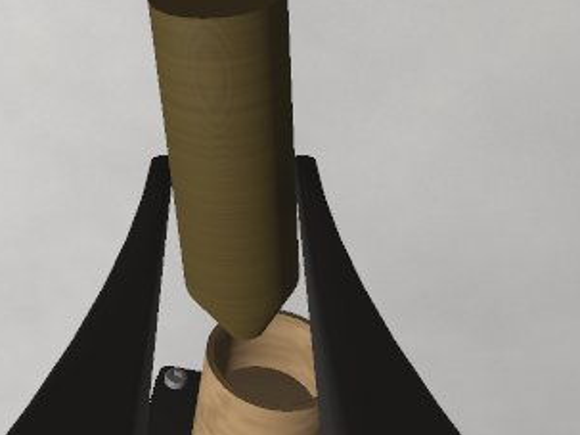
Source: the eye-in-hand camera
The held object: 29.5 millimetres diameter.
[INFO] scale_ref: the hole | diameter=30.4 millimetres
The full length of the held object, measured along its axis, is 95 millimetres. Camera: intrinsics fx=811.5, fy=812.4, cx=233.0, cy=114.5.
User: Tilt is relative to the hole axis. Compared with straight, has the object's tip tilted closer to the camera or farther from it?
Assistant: Farther from the camera.

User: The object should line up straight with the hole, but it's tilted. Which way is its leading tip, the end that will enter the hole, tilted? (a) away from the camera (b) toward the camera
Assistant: a

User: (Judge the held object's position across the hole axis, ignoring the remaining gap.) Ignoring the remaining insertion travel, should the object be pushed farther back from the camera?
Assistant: No.

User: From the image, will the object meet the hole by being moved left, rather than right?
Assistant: No

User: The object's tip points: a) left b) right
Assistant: b

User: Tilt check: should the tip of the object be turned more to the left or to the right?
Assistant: left

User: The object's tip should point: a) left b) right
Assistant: a
